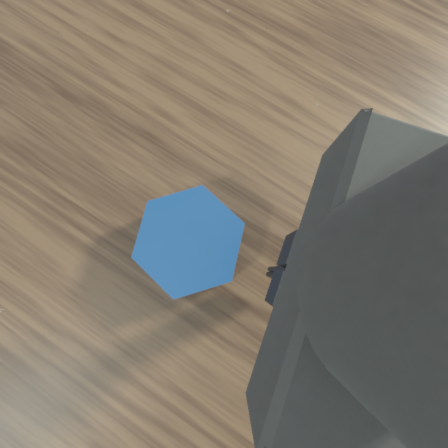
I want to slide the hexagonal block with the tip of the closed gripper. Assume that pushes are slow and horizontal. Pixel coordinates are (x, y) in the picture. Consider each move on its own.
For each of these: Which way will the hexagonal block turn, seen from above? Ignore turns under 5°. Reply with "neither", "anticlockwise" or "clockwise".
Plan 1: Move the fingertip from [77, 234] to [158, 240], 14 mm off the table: neither
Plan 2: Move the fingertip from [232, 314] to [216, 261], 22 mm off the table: anticlockwise
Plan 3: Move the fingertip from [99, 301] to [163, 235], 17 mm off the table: clockwise
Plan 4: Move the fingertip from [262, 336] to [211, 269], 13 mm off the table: neither
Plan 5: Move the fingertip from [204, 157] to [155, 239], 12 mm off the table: anticlockwise
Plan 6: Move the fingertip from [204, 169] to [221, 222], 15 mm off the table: clockwise
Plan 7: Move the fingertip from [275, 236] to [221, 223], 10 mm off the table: anticlockwise
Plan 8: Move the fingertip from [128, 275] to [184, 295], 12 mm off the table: anticlockwise
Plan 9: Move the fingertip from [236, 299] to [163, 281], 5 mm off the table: clockwise
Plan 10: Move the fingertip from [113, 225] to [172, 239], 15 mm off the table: neither
